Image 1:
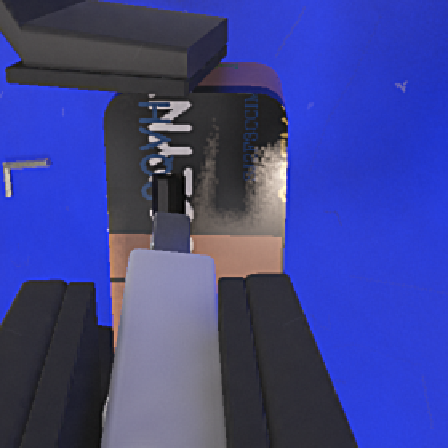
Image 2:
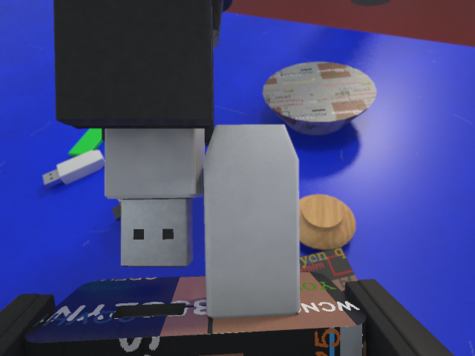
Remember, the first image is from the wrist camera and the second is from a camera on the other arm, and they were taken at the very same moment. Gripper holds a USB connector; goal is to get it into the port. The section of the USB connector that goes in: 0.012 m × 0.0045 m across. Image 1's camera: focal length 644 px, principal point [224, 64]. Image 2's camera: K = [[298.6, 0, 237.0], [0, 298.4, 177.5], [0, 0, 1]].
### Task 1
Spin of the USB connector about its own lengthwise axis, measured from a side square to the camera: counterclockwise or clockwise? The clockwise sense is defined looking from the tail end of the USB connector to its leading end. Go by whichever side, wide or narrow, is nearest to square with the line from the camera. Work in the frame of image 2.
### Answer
clockwise

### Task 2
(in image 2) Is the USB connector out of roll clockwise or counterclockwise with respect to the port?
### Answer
clockwise

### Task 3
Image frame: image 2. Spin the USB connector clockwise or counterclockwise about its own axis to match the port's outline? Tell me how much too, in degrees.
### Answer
counterclockwise, 9 deg

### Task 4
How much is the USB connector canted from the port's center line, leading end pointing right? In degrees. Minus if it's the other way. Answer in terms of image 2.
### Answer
-1

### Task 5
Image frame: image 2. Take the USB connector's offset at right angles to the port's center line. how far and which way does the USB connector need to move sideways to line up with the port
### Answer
2 mm left

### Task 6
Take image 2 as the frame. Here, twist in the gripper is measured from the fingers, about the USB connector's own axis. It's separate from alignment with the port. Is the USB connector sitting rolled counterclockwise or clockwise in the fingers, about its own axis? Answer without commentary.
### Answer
clockwise

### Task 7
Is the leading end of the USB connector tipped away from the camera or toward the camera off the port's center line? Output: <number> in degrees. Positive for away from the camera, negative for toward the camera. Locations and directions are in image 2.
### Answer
-5

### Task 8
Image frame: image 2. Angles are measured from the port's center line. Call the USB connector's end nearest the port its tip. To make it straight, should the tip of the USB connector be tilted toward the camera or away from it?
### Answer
The tip should be tilted 5° away from the camera.
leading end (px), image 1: [166, 253]
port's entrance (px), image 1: [169, 213]
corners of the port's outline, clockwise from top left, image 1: [151, 173], [185, 173], [186, 252], [153, 251]
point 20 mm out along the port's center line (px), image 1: [149, 299]
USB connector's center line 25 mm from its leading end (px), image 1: [159, 401]
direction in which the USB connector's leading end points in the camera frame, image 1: [-0.06, -0.27, 0.96]
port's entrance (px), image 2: [150, 310]
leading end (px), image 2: [157, 264]
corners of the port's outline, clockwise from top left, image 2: [119, 305], [185, 302], [183, 314], [110, 318]
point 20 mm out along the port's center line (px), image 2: [147, 199]
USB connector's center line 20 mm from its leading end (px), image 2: [157, 154]
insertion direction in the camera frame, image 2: [0.02, 1.00, 0.03]
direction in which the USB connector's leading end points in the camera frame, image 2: [0.02, 1.00, -0.06]
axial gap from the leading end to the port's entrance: 8 mm
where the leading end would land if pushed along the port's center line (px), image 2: [158, 308]
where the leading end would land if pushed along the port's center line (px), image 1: [173, 222]
